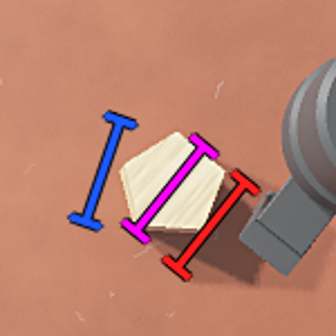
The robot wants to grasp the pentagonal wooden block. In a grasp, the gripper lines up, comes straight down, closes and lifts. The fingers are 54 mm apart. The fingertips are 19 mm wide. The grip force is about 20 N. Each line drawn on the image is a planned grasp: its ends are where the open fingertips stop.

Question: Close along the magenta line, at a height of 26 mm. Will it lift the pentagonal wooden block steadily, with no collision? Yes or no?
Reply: Yes
